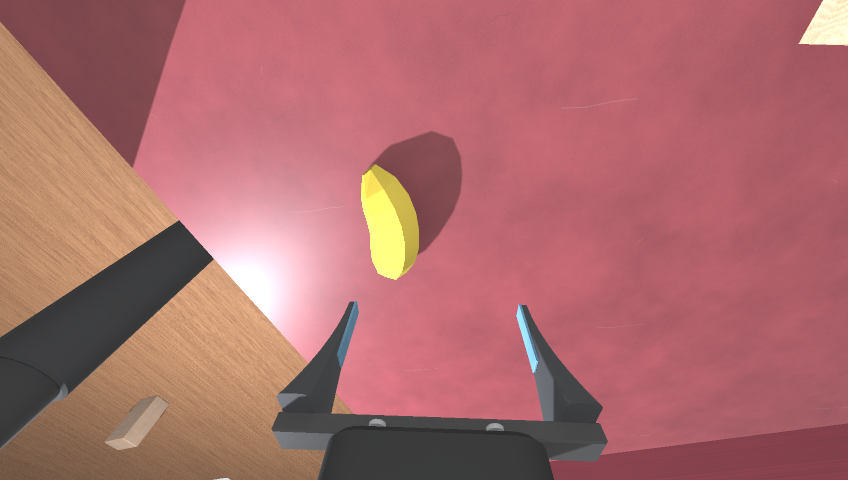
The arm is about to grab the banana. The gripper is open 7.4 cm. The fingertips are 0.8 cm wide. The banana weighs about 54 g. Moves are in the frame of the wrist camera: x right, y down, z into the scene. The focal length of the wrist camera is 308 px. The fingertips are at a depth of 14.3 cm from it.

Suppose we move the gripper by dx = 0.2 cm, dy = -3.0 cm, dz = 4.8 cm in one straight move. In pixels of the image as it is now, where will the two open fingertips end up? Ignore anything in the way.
(378, 242) and (497, 243)

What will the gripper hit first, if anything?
Nothing

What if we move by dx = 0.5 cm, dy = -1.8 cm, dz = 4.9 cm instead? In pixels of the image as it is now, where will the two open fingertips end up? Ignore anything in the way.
(383, 260) and (501, 261)

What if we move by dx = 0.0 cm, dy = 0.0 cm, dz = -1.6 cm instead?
(350, 314) and (529, 318)
